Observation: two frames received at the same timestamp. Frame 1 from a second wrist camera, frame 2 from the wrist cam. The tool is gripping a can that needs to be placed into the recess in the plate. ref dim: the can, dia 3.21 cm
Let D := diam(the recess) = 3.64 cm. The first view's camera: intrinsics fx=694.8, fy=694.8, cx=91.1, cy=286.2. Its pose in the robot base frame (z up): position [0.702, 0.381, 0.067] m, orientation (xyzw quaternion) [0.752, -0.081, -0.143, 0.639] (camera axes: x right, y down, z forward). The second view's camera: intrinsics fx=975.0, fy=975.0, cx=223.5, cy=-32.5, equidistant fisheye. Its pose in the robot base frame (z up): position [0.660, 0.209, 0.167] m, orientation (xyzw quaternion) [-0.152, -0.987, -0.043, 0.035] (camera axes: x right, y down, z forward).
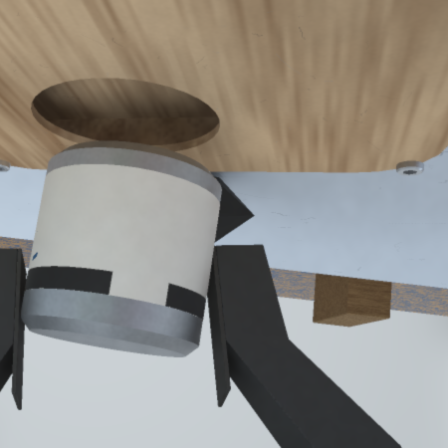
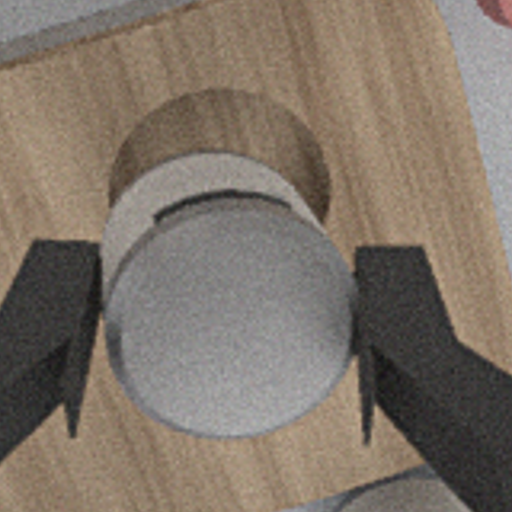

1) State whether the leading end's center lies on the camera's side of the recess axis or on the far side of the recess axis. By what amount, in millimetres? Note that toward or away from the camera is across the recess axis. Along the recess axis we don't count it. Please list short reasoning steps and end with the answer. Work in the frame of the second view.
The second view: leading end at (206, 246), recess at (220, 197)
The first view: leading end at (135, 170), recess at (124, 120)
Let g be the gap along the axis, d the offset away from the second view's camera, and s the offset to the right in the second view
s ≈ -3.8 mm
In the second view it looks 6.8 mm out along the axis: 0.31 g + 0.95 d + 0.04 s = 6.8
In the first view it looks 8.6 mm out along the axis: 0.93 g - 0.36 d + 0.08 s = 8.6
Solving: g = 11.0 mm, d = 3.7 mm
=> 3.7 mm to the far side

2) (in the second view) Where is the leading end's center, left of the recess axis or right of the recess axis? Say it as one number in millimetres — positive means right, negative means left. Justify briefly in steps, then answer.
Leading end at (206, 246), recess at (220, 197)
Gap along the axis ≈ 11.0 mm
Pushed straight in, it lands at (201, 222)
Its miss has a component of 23.5 px left
Scale that way ≈ 6.16 px/mm
Offset = 23.5 / 6.16 = 3.8 mm
=> -3.8

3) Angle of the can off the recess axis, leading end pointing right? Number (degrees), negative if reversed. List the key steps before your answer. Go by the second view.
Leading end at (206, 246)
30 mm back along its center line: (235, 330)
If it were straight, that would be at (222, 330)
The difference has a component of 12.9 px right
At about 8.14 px/mm, that's 12.9 / 8.14 = 1.6 mm
Its tail end leans asin(1.6 / 30) = 3° that way, so its leading end points left
=> -3
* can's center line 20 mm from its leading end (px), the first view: (118, 275)
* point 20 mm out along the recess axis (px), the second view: (231, 239)
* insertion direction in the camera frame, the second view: [-0.08, -0.07, 0.99]
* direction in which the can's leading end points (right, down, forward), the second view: [-0.14, -0.08, 0.99]
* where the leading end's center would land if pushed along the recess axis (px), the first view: (141, 113)

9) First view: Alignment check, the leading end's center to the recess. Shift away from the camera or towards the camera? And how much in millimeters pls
4.3 mm away
